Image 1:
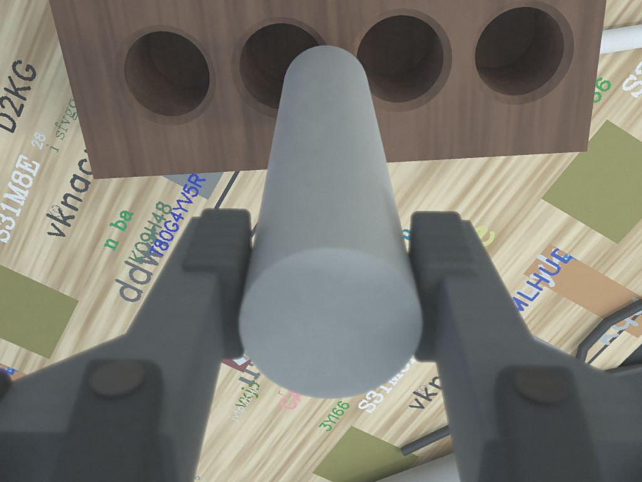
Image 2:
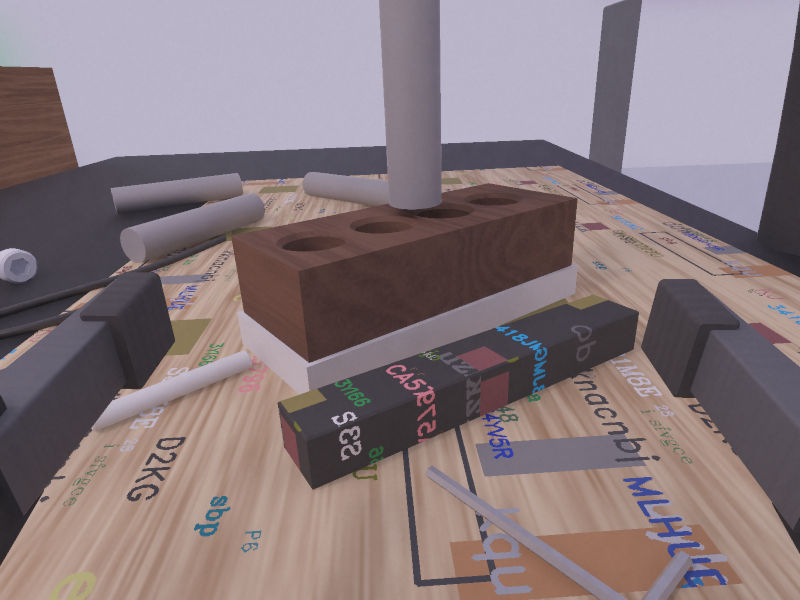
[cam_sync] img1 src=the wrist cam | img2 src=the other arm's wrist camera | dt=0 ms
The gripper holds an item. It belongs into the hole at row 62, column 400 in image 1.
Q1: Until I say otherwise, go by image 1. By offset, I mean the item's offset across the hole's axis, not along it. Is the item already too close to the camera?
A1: No
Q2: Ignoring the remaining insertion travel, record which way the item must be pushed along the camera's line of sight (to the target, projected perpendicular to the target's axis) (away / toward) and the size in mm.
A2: Toward, 2.5 mm
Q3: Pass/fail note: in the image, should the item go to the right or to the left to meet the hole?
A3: To the right
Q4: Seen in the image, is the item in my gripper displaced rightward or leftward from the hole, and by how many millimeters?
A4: Leftward, 19.7 mm
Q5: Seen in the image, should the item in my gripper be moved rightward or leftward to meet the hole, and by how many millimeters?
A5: Rightward, 19.7 mm
